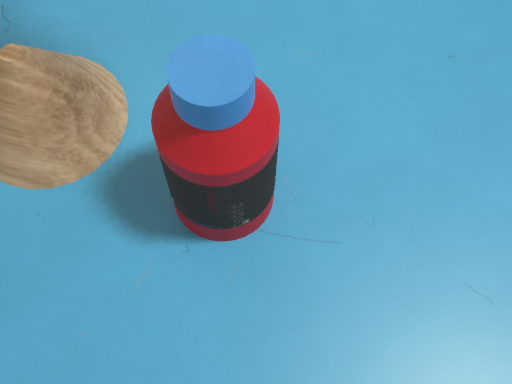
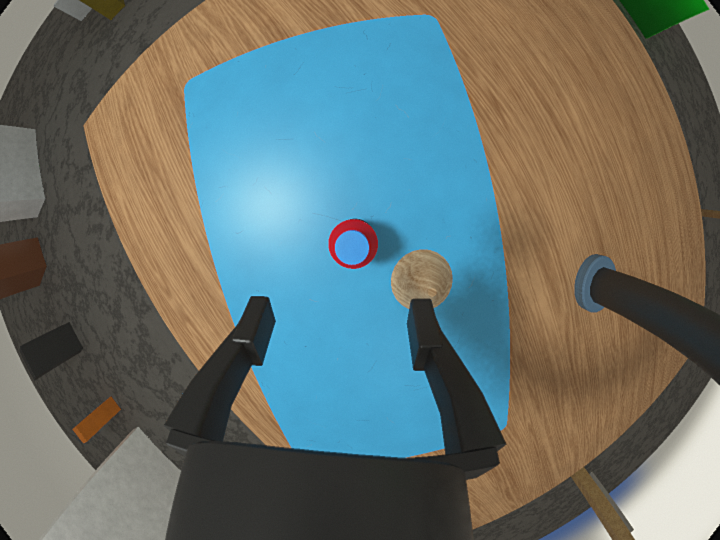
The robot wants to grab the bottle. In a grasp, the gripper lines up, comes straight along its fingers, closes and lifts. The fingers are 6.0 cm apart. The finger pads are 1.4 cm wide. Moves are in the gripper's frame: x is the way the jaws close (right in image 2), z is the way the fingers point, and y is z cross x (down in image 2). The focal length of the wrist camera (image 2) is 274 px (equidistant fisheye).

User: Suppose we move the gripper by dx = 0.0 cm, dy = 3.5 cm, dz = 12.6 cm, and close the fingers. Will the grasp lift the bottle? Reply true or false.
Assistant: true

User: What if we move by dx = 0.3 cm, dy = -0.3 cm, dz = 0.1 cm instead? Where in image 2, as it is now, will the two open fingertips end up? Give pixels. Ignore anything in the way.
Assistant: (277, 303) and (415, 305)

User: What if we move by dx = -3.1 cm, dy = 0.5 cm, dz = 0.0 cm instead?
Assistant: (216, 312) and (337, 318)

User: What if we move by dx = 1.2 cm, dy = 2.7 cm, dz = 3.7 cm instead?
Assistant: (316, 298) and (415, 299)

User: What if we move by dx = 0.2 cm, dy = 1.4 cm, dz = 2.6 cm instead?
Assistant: (292, 295) and (402, 296)

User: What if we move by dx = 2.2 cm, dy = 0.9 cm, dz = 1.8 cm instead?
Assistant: (326, 299) and (443, 300)

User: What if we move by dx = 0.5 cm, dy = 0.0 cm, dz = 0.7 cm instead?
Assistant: (286, 299) and (417, 301)

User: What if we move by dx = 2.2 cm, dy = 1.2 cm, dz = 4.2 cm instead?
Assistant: (332, 274) and (434, 275)

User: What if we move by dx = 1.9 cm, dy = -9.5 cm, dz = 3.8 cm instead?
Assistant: (312, 73) and (456, 79)
